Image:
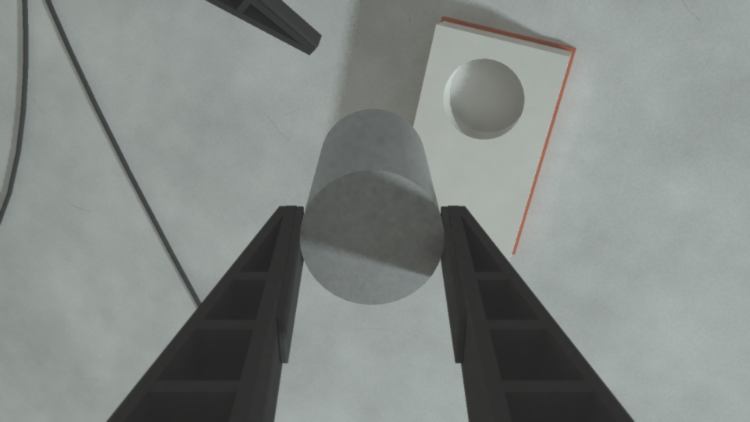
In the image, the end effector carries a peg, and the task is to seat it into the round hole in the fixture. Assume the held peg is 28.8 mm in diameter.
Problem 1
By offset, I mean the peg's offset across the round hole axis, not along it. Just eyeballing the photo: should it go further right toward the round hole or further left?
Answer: It should go further right.
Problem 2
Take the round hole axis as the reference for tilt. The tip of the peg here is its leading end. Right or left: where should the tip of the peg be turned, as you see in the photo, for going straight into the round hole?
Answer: right
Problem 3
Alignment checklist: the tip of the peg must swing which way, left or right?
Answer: right
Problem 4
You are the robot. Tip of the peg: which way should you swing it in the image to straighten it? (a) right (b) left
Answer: a
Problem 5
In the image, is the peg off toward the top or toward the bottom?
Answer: Bottom
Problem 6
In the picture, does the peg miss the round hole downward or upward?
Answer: It misses downward in the picture.
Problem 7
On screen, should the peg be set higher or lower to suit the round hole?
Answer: higher
